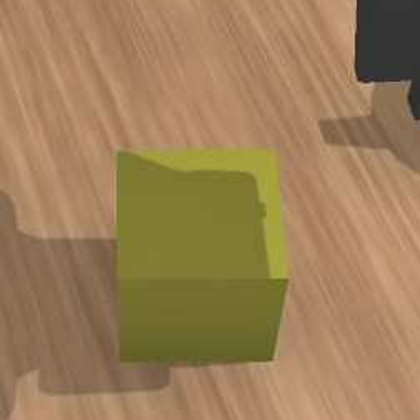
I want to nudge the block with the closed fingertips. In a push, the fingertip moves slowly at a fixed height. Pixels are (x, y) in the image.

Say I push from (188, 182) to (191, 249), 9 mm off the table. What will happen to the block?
It slides along with almost no turn.
